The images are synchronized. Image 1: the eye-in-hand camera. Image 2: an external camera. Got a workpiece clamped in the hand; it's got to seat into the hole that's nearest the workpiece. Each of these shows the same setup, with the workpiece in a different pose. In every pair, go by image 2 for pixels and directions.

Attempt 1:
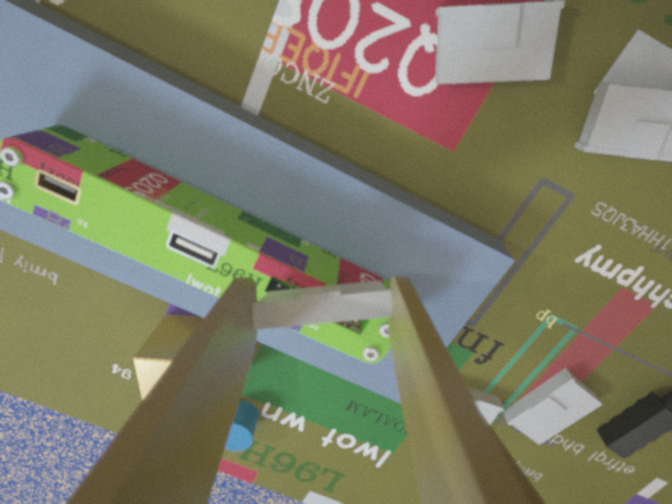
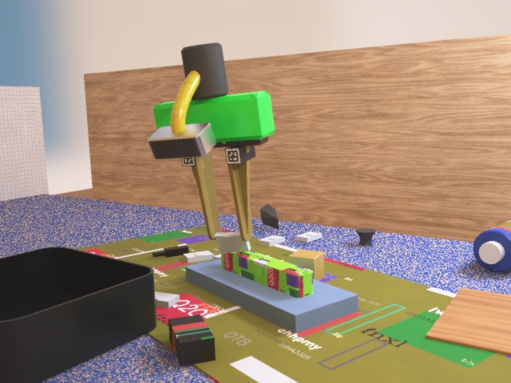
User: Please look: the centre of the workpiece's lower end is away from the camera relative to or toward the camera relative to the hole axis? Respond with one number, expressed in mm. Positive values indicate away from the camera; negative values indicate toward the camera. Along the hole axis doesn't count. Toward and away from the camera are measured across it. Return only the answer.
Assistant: -4
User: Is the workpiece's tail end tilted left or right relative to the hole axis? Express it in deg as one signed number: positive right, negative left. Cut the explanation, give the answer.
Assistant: -13
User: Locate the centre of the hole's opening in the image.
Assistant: [240, 252]
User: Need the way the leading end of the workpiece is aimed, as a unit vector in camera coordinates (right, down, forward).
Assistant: [0.24, 0.85, 0.47]

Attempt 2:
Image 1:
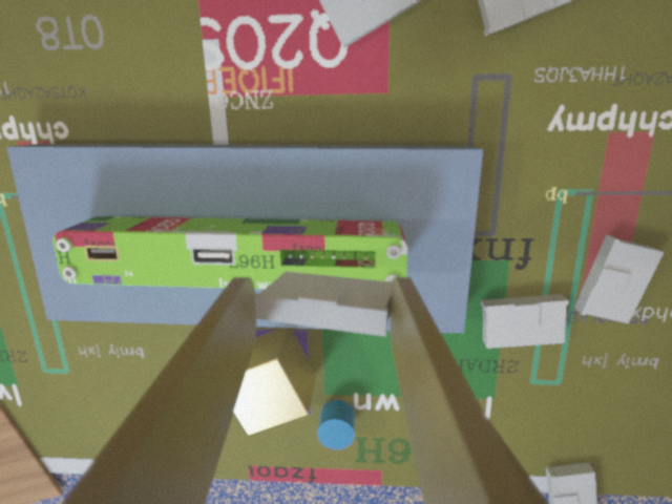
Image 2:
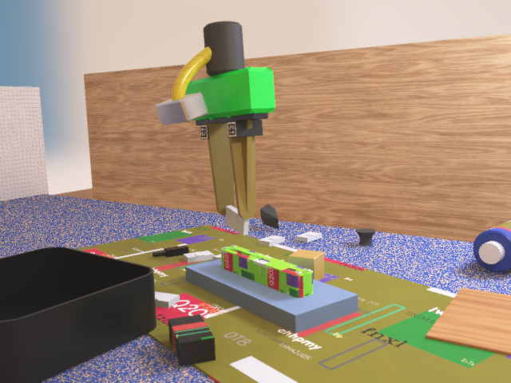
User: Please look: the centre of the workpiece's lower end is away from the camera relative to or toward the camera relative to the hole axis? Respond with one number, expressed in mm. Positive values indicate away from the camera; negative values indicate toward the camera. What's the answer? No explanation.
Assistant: +5
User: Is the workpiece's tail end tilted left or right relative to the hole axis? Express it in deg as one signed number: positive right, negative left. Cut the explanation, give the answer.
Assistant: +5
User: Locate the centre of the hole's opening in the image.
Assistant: [240, 252]
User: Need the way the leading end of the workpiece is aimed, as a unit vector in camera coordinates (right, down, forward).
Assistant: [-0.06, 0.94, 0.34]

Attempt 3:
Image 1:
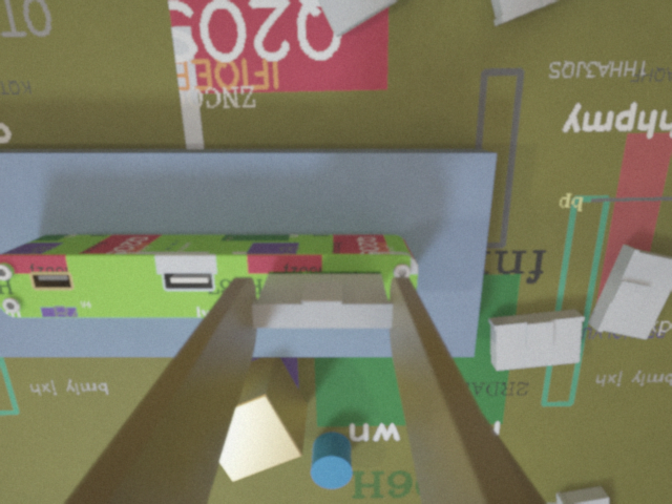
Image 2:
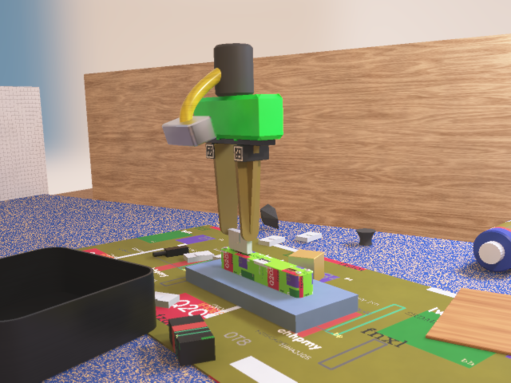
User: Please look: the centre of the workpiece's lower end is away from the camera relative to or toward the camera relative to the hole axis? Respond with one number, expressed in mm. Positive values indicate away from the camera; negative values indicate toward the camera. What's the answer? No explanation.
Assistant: 0
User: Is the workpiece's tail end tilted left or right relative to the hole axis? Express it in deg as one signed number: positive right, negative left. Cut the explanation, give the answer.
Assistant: 0
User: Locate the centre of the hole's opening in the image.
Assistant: [240, 252]
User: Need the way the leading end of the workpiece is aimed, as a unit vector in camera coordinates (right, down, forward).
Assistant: [0.03, 0.99, 0.16]

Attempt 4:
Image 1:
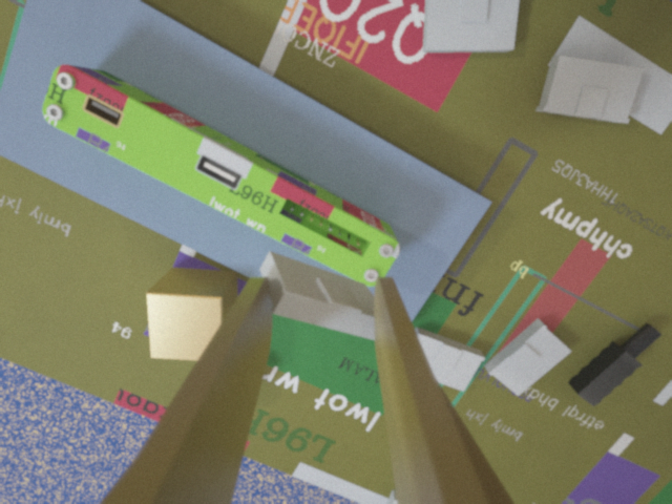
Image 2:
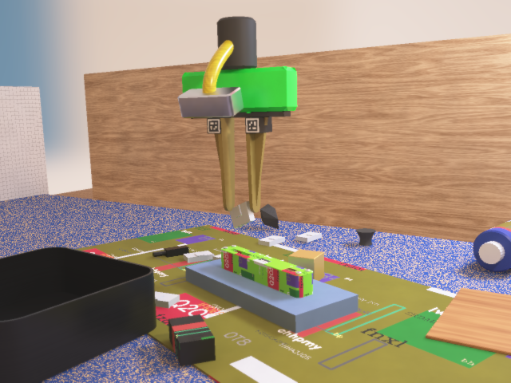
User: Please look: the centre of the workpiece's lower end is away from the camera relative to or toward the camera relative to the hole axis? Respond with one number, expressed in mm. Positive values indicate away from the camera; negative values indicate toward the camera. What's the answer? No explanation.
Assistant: +5
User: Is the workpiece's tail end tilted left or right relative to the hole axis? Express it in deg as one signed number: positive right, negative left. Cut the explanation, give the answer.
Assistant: -13
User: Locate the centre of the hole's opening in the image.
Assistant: [240, 252]
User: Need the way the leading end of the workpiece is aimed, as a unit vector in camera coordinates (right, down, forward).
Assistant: [0.26, 0.95, -0.15]
